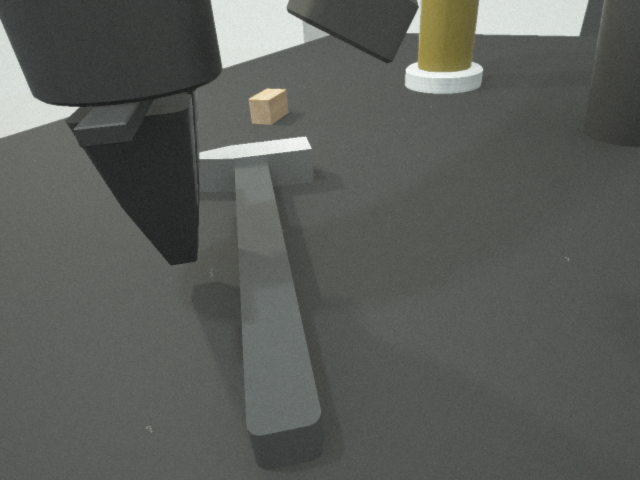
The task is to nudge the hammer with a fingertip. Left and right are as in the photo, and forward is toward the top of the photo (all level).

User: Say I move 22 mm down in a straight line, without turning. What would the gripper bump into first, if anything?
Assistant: The table
